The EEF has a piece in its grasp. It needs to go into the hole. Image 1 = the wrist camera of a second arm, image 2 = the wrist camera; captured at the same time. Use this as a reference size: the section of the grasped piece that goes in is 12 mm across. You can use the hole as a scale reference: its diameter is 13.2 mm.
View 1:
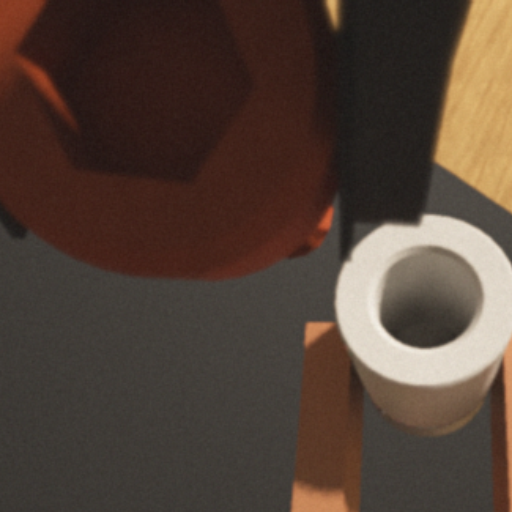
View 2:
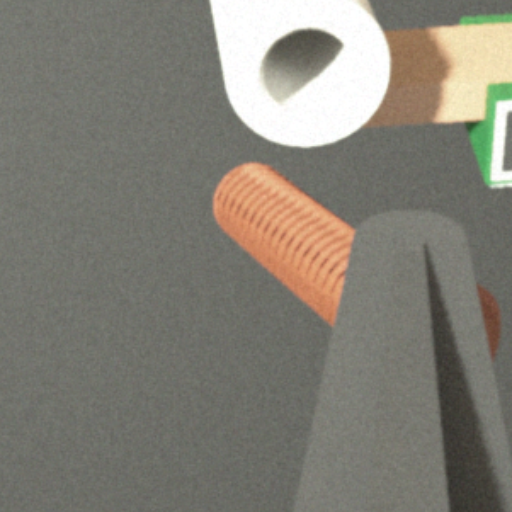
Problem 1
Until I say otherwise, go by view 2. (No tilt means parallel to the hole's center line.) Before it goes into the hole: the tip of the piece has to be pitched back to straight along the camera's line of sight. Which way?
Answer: Toward the lens

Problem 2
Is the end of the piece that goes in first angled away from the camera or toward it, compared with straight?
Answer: away

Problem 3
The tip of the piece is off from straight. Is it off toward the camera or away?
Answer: away

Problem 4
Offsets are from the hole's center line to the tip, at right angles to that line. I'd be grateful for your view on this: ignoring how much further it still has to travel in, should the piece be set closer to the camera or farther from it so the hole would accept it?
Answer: closer

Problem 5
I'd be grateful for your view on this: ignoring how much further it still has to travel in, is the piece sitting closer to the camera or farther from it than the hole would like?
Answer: farther

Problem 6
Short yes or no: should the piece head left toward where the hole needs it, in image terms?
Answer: No

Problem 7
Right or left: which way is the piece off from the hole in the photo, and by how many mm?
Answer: Left, 12.9 mm

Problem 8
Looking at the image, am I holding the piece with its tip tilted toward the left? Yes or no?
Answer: Yes

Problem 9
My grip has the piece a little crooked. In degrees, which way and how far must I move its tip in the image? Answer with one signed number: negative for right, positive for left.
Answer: -24°

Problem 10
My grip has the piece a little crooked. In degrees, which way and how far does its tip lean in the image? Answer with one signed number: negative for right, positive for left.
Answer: 24°
